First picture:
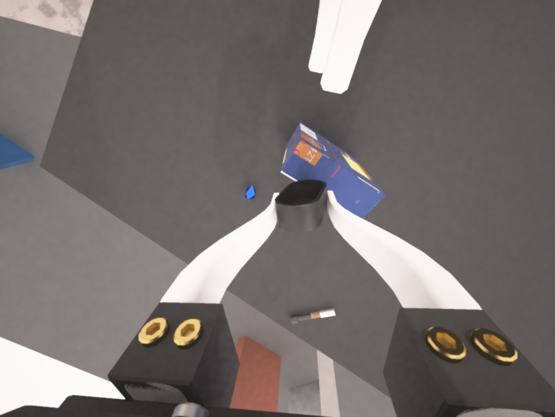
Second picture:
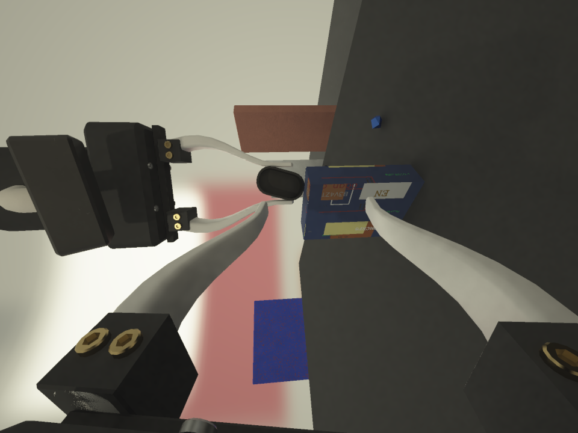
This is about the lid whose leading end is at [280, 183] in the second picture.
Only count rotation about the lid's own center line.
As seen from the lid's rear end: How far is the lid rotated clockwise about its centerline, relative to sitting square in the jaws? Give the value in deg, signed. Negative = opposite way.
-16

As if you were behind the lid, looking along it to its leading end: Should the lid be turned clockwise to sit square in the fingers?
yes

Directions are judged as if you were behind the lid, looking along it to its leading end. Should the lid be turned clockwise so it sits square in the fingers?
yes

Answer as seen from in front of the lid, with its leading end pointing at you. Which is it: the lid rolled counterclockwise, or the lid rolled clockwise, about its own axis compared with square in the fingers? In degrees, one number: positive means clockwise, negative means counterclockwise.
16
